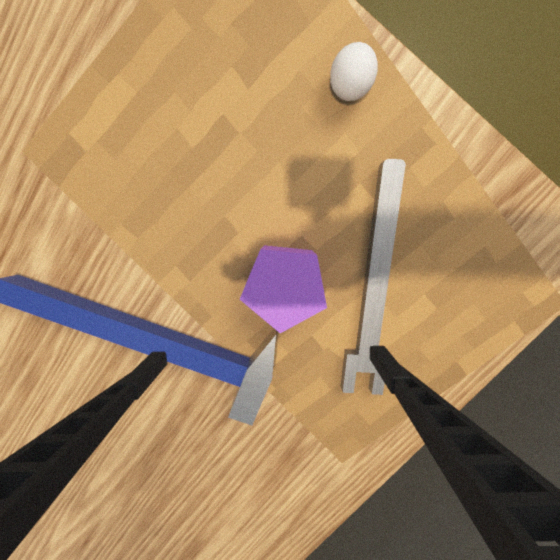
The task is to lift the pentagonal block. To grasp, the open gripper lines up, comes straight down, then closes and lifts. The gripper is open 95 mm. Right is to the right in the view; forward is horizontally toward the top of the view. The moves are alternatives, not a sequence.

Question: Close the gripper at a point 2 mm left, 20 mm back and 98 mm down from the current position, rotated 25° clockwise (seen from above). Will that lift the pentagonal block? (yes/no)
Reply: no

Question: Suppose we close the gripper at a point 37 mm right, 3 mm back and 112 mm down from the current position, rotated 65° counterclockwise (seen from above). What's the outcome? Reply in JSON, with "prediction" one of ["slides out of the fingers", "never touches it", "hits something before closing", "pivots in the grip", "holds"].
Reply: {"prediction": "slides out of the fingers"}

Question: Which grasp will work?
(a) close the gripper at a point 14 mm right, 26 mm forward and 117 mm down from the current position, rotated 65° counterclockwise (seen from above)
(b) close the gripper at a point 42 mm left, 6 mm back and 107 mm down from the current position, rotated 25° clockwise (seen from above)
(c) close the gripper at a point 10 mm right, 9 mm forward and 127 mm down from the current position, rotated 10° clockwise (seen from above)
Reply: (c)
